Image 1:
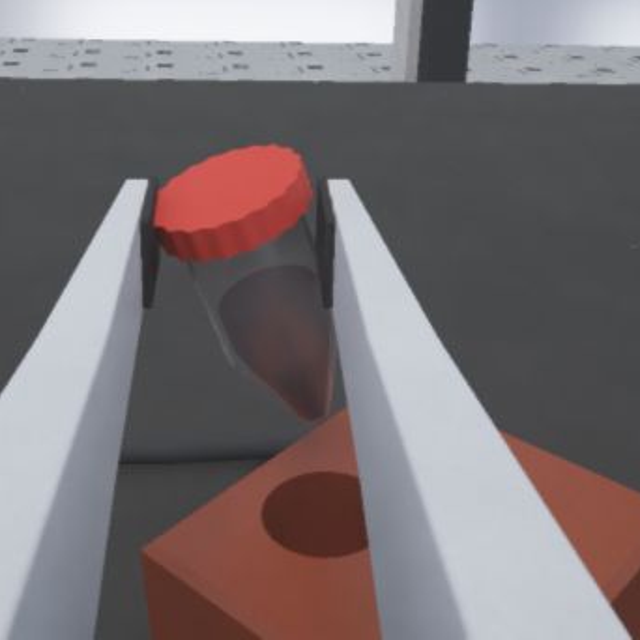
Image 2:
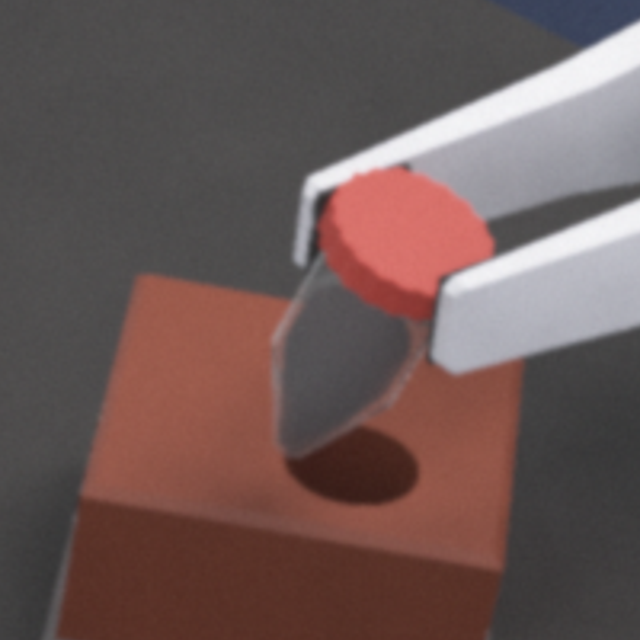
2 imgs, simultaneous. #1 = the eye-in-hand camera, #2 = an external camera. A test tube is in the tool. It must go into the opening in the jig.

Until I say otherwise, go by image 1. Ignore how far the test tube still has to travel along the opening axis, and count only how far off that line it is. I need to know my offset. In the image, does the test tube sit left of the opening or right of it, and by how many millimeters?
Left of it, 1.0 mm
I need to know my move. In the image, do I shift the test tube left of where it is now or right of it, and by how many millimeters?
Right of it, 1.0 mm
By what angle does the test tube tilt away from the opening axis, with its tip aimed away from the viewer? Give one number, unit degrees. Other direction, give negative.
5
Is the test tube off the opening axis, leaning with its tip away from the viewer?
Yes
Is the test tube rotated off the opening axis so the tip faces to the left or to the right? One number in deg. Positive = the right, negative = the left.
15
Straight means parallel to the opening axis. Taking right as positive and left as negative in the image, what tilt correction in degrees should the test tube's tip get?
-15°
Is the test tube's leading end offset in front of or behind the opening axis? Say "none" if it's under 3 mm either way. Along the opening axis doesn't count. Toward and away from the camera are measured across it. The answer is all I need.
Behind
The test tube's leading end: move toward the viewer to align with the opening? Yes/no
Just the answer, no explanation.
Yes
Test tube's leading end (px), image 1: (315, 415)
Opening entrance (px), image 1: (325, 512)
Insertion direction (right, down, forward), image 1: [0.06, 0.92, 0.38]
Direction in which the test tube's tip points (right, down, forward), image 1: [0.33, 0.84, 0.42]
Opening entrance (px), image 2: (351, 463)
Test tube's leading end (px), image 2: (289, 445)
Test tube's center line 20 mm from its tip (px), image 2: (342, 354)
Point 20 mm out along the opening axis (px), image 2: (375, 354)
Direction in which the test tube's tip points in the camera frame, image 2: [-0.45, 0.73, 0.51]
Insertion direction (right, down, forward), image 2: [-0.23, 0.87, 0.43]
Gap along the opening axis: 8.7 mm
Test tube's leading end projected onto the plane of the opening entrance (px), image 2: (279, 492)
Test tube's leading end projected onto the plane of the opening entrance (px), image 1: (316, 457)
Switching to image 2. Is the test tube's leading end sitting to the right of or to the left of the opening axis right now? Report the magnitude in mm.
9.6 mm left
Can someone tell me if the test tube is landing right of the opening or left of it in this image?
It's landing left of it.
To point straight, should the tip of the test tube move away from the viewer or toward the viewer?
toward
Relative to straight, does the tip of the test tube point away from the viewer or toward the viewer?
away
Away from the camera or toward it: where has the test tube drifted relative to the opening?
Toward it
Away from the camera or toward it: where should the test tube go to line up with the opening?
Away from it
